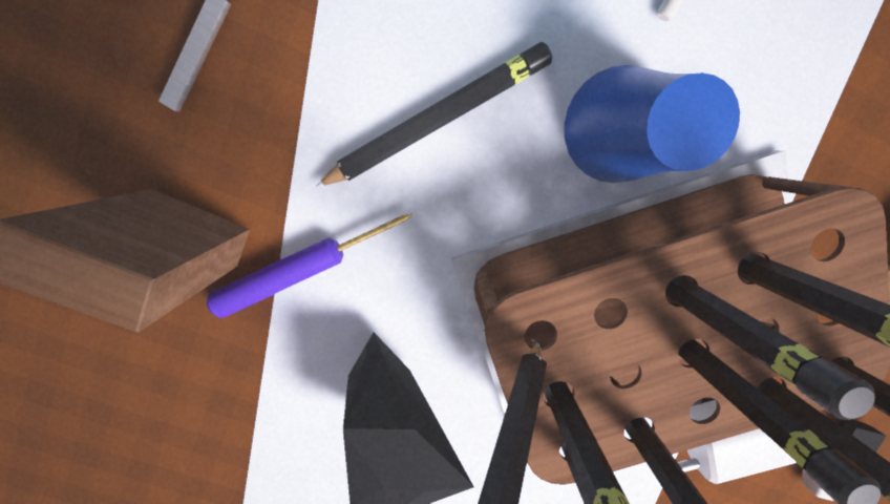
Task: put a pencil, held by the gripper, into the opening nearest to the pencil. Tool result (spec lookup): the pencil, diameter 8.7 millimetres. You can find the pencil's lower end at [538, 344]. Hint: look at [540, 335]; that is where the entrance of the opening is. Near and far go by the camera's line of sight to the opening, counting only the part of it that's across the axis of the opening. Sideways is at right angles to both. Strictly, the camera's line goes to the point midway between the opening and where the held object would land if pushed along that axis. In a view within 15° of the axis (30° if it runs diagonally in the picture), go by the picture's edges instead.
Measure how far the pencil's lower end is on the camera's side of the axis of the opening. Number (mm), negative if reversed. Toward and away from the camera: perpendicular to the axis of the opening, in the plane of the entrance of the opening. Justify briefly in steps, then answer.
Leading end at [538, 344], opening at [540, 335]
Gap along the axis ≈ 0.3 mm
Pushed straight in, it lands at [537, 344]
Its miss has a component of 6.2 px away from the camera
Scale that way ≈ 2.74 px/mm
Offset = 6.2 / 2.74 = 2.3 mm
Final answer: -2.3
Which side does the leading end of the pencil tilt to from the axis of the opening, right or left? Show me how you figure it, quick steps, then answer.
Leading end at [538, 344]
50 mm back along its center line: [509, 455]
If it were straight, that would be at [591, 453]
The difference has a component of 74.4 px left
At about 4.54 px/mm, that's 74.4 / 4.54 = 16.4 mm
Its tail end leans asin(16.4 / 50) = 19° that way, so its leading end points right
Final answer: right
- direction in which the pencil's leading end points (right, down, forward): [0.31, -0.31, 0.90]
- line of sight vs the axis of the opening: 30°
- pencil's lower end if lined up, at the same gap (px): [541, 336]
